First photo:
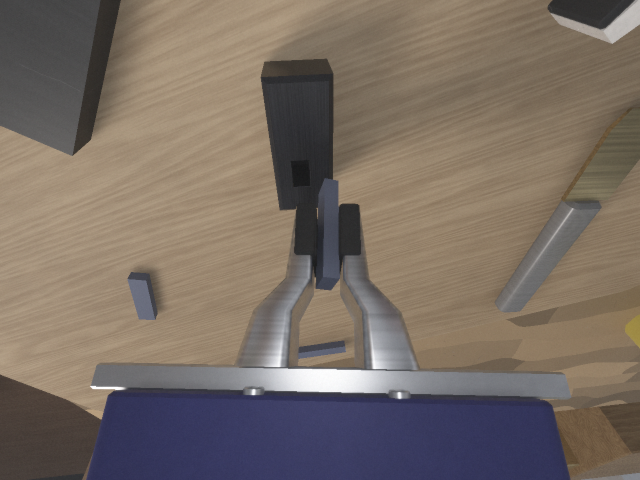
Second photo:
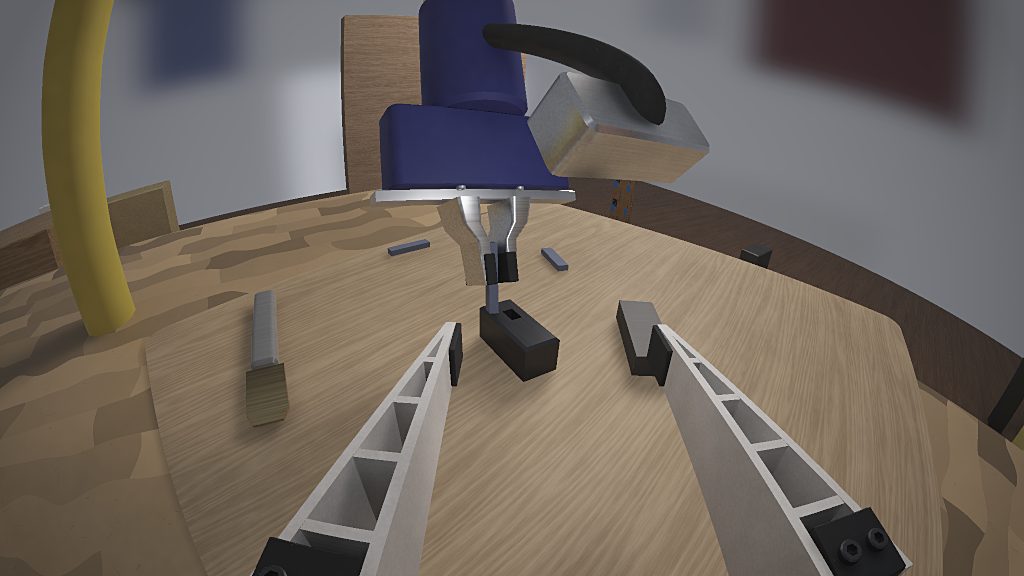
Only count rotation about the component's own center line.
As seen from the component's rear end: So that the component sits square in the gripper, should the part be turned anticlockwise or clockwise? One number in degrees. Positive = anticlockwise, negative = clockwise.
15
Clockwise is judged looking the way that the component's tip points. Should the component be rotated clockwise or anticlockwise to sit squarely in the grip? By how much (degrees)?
anticlockwise, 15°
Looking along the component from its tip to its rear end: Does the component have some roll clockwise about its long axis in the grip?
no
